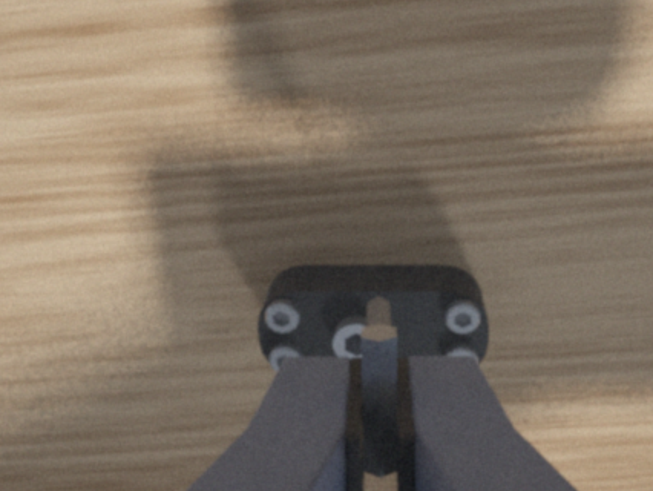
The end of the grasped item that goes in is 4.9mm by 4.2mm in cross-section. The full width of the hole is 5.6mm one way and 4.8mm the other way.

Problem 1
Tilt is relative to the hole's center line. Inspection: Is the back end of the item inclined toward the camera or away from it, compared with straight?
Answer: The back end is inclined 9° toward the camera.
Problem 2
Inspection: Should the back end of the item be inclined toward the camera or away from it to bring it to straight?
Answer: The back end should be inclined 9° away from the camera.
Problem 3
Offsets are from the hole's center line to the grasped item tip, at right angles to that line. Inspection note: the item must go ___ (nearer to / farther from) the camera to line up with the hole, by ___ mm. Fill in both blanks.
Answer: Farther from, 9 mm
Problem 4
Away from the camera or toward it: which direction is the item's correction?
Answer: Away from the camera.
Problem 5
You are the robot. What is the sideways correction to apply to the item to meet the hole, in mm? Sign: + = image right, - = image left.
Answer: -4 mm
